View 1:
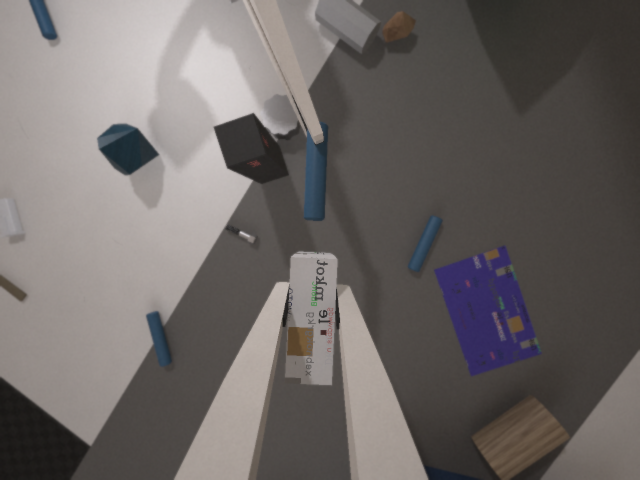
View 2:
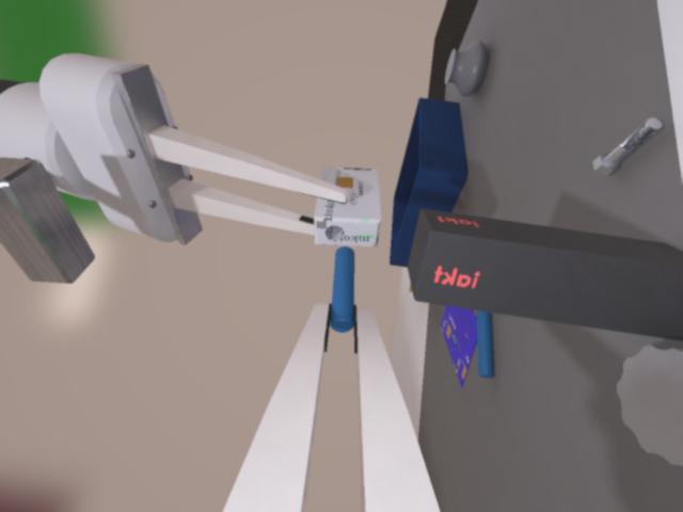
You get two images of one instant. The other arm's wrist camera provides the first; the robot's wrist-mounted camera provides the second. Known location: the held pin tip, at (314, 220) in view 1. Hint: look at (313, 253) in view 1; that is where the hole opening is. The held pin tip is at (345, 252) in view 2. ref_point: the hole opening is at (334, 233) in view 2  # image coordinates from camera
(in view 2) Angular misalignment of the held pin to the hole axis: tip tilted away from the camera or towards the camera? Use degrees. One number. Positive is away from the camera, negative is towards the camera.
0.4
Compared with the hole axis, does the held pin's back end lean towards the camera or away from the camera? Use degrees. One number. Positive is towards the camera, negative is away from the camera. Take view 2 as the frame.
0.4
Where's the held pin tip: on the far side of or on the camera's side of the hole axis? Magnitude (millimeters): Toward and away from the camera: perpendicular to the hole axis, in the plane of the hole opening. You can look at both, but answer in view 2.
camera's side, 0.5 mm
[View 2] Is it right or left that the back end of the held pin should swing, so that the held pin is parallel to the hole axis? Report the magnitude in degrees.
0.0°
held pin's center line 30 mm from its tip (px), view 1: (316, 151)
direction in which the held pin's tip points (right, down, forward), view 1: [-0.04, 1.00, -0.01]
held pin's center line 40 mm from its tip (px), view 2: (341, 323)
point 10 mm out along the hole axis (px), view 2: (333, 246)
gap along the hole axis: 14.3 mm
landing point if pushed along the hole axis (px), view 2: (346, 232)
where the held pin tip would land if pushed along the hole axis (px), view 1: (312, 253)
